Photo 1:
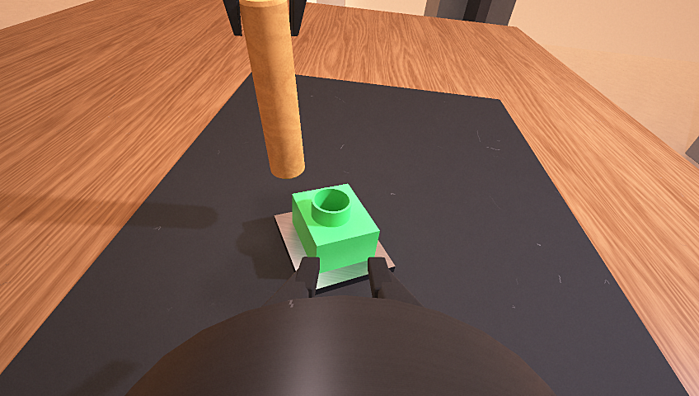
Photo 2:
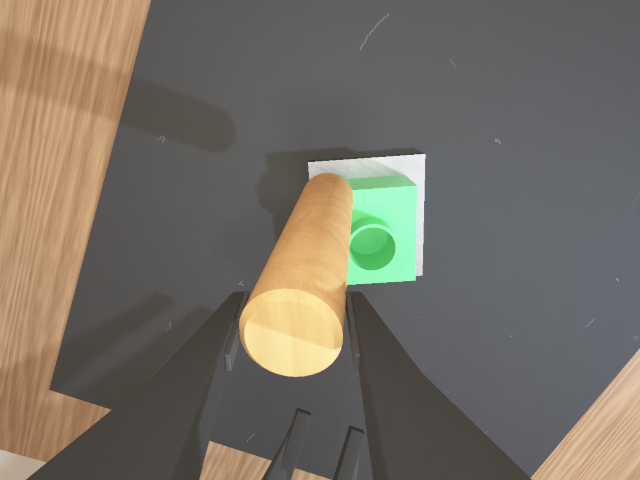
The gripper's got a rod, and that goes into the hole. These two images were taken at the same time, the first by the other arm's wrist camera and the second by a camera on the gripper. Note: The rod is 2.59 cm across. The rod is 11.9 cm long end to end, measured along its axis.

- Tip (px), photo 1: [288, 169]
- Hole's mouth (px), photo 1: [331, 199]
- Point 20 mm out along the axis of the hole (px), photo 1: [333, 177]
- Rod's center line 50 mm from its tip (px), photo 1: [279, 111]
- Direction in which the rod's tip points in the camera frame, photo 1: [0.00, 0.73, 0.69]
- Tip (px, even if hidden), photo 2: [328, 196]
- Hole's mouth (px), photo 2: [372, 249]
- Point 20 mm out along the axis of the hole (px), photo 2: [377, 263]
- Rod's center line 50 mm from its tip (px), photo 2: [318, 232]
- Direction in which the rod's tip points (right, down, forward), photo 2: [0.11, -0.37, 0.92]
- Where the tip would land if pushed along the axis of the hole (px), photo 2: [327, 192]
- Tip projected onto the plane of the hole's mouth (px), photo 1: [288, 178]
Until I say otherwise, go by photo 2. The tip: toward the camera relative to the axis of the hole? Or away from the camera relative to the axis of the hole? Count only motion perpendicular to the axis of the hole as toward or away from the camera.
Toward
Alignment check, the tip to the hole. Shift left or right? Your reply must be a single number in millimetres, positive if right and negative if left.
15.2
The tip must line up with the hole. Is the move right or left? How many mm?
Right, 15.2 mm
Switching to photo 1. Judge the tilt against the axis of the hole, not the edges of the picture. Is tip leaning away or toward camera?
away
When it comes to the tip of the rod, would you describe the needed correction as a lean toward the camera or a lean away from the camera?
Toward
